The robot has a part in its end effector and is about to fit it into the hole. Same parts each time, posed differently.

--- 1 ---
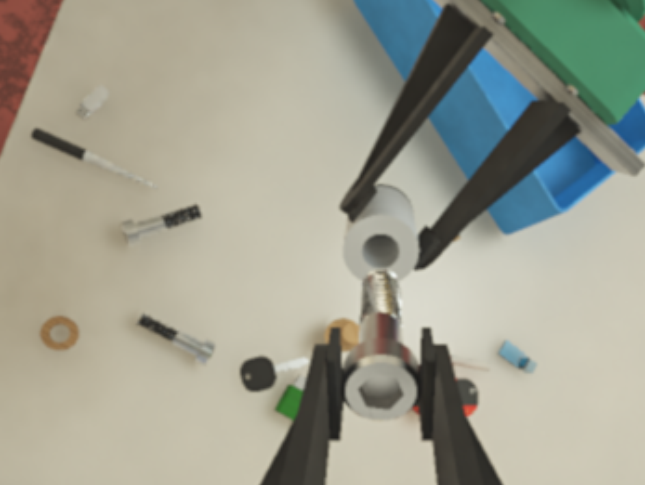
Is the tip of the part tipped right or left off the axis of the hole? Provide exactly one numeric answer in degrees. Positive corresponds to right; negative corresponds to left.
0

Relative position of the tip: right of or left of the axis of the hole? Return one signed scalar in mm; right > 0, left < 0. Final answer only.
0.0

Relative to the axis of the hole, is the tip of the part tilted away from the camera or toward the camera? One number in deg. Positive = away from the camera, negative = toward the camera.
0

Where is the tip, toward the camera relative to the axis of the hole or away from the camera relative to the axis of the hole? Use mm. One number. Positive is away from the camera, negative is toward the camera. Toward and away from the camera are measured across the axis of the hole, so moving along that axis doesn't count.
0.0
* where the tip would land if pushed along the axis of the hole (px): [380, 251]

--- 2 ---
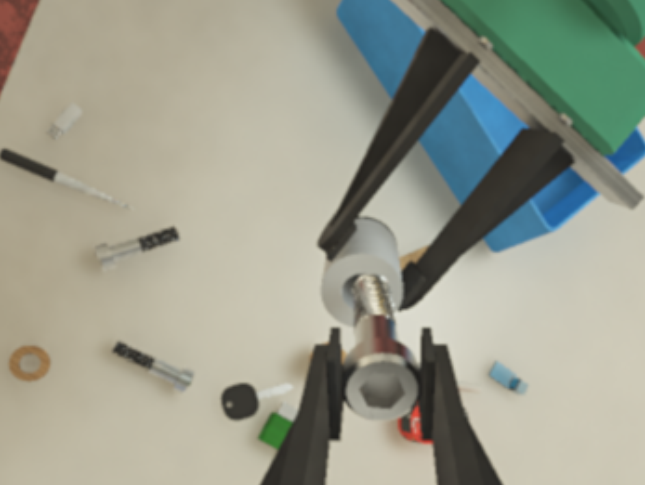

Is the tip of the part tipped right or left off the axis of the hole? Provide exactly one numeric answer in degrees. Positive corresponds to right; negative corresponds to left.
-2

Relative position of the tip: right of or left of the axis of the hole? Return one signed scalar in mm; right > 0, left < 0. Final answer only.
3.1

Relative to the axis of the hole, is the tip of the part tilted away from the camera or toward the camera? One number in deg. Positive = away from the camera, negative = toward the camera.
1

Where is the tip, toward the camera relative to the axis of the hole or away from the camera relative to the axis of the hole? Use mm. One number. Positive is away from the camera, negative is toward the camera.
-4.0
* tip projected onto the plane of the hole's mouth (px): [371, 281]

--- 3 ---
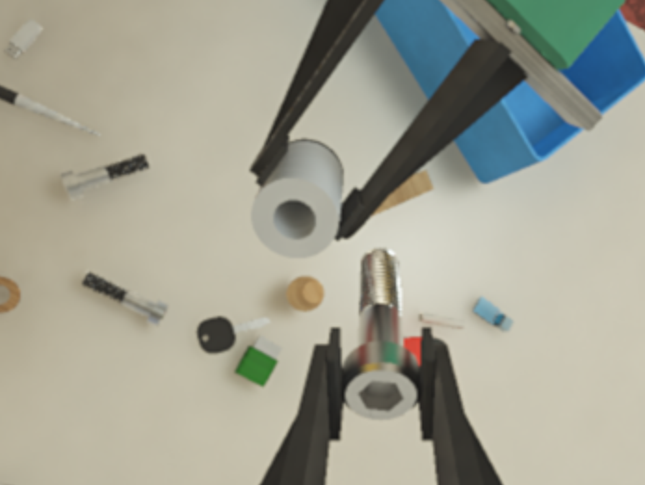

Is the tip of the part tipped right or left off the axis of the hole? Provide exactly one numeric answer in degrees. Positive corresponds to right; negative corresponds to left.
-1

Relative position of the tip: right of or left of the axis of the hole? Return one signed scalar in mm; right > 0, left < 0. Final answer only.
27.4

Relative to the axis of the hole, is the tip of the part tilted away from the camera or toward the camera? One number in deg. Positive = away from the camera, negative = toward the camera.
-4

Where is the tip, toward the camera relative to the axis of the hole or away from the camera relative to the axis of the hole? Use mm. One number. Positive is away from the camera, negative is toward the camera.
6.3
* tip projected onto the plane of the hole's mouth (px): [379, 250]

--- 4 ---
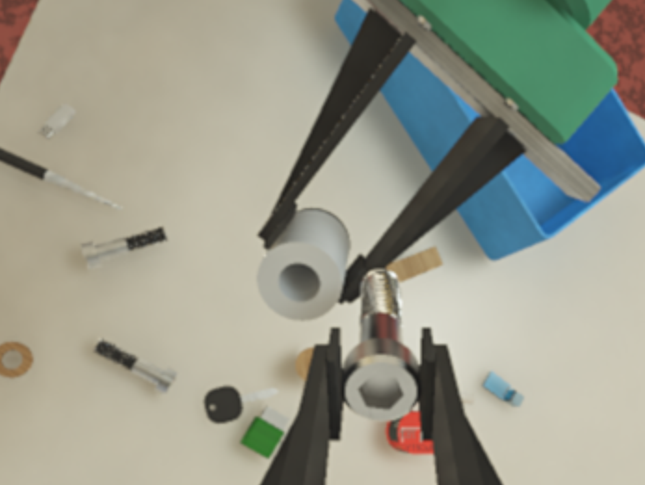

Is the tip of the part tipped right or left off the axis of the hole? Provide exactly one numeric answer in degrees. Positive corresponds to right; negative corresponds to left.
-2

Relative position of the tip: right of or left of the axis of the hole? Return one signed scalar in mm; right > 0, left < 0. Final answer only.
25.0

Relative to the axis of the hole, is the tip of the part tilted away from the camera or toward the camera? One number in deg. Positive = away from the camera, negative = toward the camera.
-2
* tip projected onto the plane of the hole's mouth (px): [380, 285]

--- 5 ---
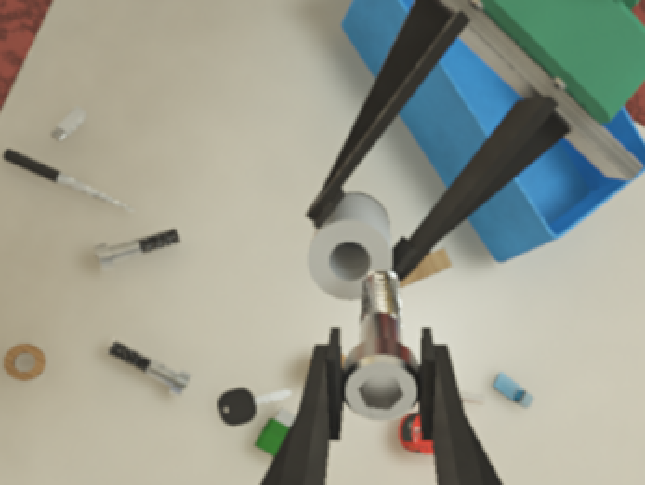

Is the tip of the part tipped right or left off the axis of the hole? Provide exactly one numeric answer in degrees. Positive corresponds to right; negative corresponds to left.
0

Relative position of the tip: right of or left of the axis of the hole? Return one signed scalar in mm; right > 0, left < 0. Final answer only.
10.1

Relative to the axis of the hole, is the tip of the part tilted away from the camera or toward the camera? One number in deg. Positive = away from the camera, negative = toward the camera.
-4

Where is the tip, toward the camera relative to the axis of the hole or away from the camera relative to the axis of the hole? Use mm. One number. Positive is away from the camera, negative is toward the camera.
5.3
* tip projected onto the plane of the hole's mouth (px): [380, 279]
